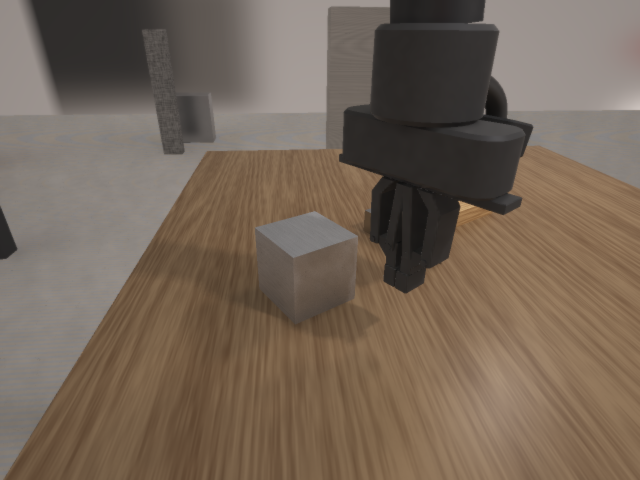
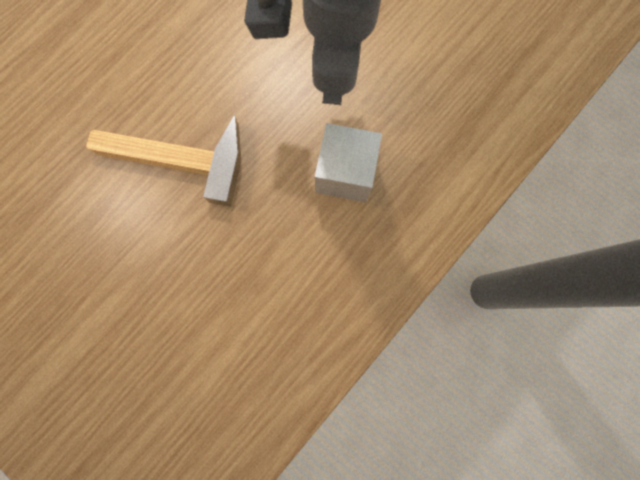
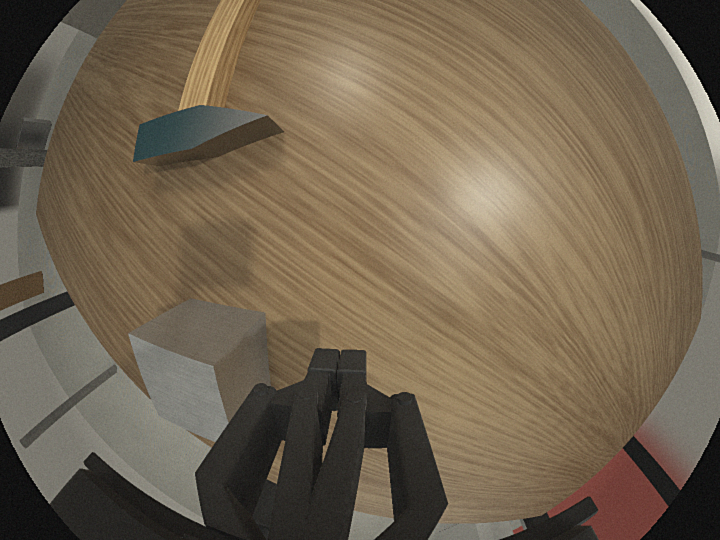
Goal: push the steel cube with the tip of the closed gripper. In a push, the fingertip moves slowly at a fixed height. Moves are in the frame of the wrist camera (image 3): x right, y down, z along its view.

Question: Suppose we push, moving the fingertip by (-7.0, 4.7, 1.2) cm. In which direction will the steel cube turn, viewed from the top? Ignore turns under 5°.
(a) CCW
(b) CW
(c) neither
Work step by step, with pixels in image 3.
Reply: The push goes from (341, 370) to (229, 420).
In image 3, it goes mostly left.
The center of mass is at (206, 367). Projected to the push's height, it's at (193, 381).
The push's line passes below the center of mass.
Pushing left, below the center of mass, turns it clockwise.
Answer: b
